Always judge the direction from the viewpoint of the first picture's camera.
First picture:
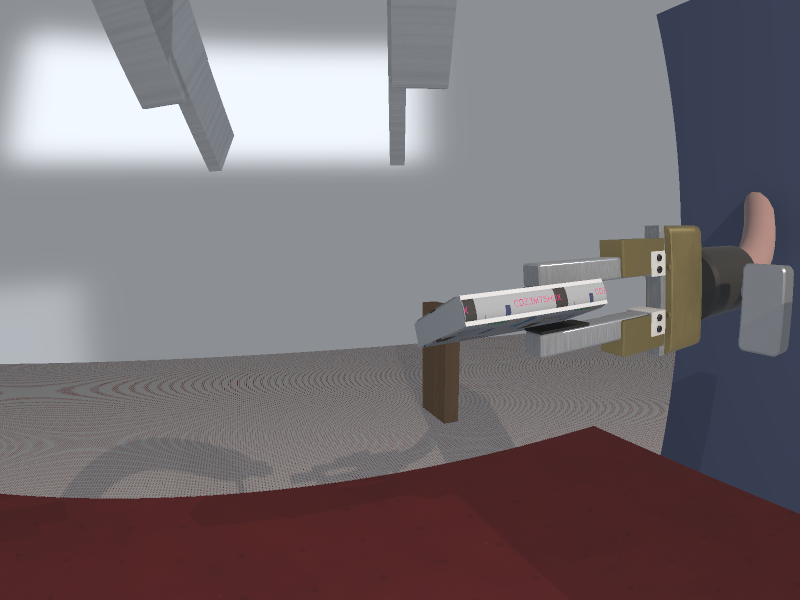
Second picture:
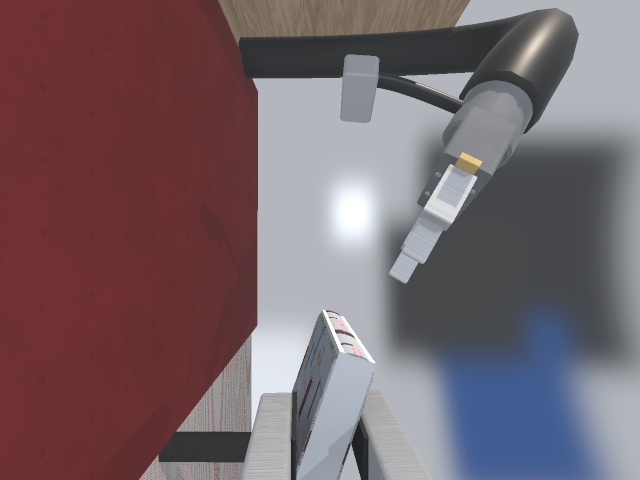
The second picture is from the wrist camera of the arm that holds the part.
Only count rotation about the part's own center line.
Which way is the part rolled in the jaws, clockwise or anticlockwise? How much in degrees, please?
anticlockwise, 19°
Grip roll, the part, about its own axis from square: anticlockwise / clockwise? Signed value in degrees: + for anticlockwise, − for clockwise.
19
